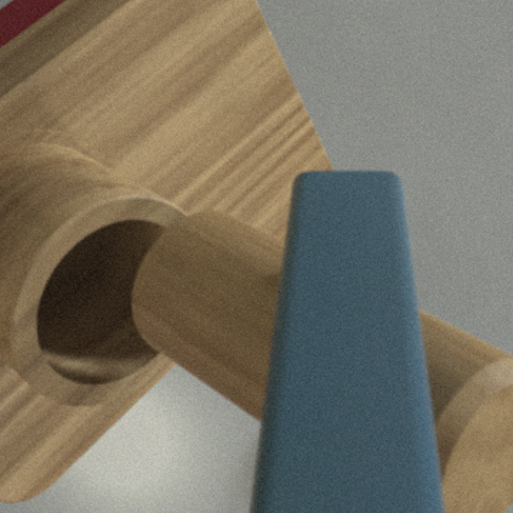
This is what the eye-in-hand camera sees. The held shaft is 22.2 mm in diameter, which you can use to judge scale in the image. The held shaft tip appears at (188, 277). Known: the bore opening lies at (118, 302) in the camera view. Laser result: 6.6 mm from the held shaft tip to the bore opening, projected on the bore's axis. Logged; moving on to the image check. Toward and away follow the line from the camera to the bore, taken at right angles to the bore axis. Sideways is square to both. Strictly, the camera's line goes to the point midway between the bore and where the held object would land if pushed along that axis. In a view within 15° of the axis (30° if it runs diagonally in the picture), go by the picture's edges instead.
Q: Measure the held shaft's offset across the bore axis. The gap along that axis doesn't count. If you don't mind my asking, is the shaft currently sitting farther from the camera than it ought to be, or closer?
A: farther
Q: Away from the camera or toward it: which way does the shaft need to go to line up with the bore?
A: toward
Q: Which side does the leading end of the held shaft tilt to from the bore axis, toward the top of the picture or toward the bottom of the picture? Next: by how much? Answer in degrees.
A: Down, 1°
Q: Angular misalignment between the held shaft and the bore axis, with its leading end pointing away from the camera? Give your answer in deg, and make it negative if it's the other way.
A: -1
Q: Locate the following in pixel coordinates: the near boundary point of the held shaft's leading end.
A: (150, 250)
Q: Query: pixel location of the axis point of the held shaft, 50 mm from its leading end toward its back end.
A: (444, 429)
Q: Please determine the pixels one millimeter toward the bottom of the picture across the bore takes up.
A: 6.9
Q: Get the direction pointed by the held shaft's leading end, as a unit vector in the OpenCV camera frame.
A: [-0.69, -0.26, 0.67]
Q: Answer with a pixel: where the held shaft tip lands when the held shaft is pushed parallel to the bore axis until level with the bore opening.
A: (164, 262)
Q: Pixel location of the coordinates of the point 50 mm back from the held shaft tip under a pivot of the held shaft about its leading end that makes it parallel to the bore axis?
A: (437, 433)
